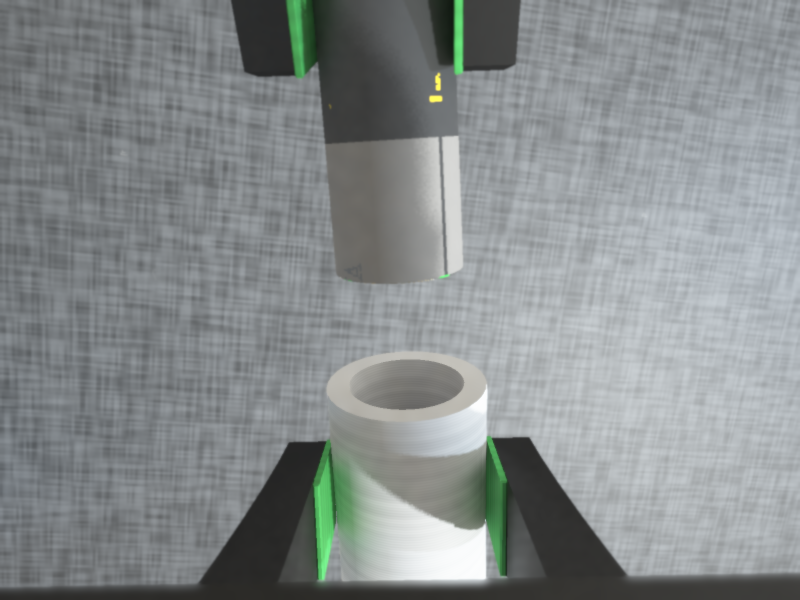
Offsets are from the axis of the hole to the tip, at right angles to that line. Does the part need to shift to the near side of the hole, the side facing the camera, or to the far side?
far

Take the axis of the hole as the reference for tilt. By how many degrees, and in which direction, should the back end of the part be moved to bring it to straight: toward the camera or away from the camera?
4°, toward the camera

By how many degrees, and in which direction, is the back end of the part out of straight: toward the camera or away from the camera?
4°, away from the camera
